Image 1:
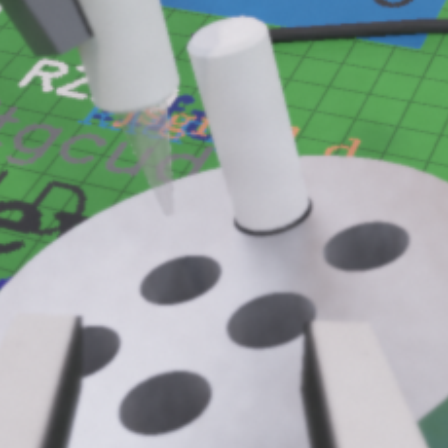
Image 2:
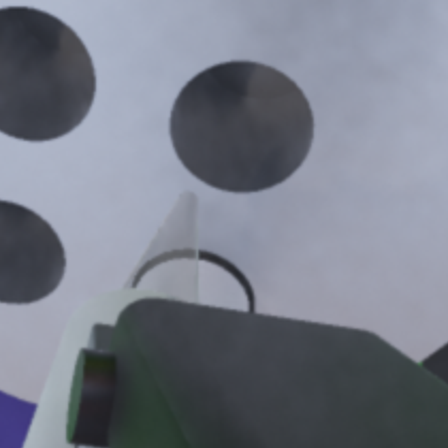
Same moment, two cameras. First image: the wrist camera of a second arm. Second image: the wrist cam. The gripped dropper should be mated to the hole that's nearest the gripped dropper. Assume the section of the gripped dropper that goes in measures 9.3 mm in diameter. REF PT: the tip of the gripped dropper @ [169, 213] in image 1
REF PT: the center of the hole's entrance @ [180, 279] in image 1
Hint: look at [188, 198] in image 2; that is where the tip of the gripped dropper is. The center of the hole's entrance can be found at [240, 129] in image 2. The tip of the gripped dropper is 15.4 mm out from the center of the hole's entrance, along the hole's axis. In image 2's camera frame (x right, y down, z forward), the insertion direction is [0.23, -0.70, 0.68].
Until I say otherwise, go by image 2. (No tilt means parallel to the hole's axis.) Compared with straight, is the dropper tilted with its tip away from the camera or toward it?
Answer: It's tilted with its tip toward the camera.
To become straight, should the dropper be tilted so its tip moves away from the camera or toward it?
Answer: It should be tilted so its tip moves away from the camera.
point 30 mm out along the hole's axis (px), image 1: [133, 135]
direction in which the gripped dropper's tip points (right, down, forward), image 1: [0.20, 0.82, 0.53]
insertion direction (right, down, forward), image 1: [0.24, 0.80, 0.55]
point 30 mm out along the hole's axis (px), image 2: [200, 295]
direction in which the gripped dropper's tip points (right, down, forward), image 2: [0.23, -0.73, 0.64]
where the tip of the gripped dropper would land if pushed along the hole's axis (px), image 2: [209, 121]
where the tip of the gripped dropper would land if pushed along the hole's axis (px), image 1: [192, 285]
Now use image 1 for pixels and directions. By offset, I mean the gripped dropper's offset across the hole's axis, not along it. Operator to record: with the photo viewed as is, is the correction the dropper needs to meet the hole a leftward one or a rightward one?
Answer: Leftward
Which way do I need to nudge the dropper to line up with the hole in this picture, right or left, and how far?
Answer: Left, 1.8 mm
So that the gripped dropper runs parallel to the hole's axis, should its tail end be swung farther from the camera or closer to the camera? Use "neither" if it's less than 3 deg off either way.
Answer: neither
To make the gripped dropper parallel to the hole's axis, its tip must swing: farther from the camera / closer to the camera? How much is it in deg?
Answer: 1 deg farther
